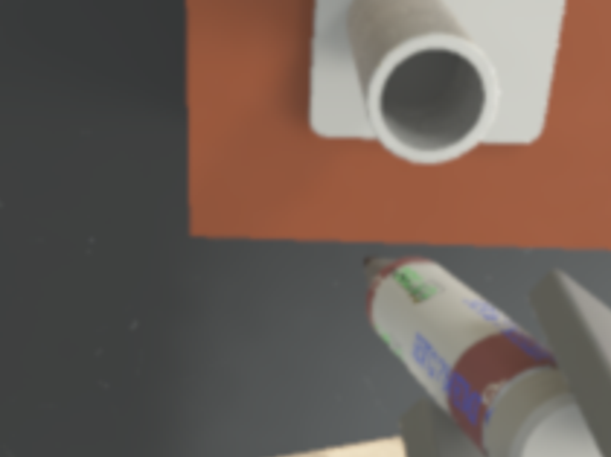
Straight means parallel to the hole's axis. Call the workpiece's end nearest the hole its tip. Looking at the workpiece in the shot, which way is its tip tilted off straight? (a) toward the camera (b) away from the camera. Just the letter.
b
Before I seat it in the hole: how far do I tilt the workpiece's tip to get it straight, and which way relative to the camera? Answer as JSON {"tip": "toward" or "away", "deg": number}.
{"tip": "toward", "deg": 8}
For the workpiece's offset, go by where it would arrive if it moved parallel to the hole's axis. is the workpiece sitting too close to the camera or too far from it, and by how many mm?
too far from the camera, 26.0 mm
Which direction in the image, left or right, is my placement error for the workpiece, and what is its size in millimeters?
Left, 21.2 mm
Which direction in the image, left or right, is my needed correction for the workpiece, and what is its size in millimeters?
Right, 21.2 mm
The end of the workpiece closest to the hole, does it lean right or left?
It leans left.
